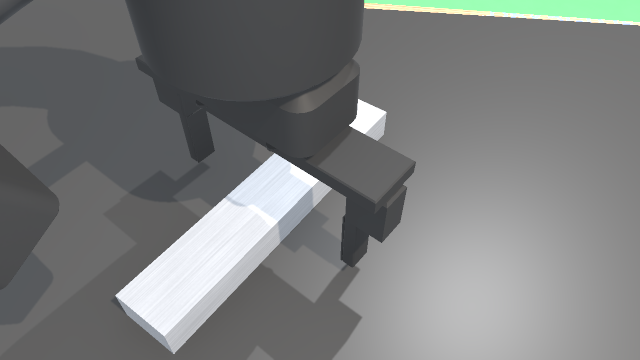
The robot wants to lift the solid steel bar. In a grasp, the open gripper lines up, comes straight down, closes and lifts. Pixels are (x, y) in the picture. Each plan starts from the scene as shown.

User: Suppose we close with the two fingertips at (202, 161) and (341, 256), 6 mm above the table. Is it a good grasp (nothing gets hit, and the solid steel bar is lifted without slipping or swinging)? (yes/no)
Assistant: yes

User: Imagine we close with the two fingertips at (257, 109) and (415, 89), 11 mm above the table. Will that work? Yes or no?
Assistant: No

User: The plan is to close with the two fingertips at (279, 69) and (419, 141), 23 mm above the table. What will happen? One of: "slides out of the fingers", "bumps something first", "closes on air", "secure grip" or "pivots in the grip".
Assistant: closes on air

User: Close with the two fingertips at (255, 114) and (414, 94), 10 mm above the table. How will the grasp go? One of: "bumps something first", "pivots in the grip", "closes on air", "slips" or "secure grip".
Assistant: slips

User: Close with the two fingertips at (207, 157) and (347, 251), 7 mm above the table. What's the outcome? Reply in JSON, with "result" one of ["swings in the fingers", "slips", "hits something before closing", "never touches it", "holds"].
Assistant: {"result": "holds"}

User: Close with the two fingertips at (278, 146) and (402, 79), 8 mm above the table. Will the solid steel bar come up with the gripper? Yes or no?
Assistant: No

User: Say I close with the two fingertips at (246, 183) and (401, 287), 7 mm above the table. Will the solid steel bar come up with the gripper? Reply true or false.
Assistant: true

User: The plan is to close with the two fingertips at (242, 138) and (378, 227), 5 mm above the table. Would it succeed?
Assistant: Yes

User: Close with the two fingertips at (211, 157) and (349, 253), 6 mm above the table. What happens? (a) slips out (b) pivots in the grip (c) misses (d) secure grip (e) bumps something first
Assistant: d

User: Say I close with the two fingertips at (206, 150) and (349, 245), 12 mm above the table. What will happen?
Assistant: It's held firmly, and lifts cleanly.
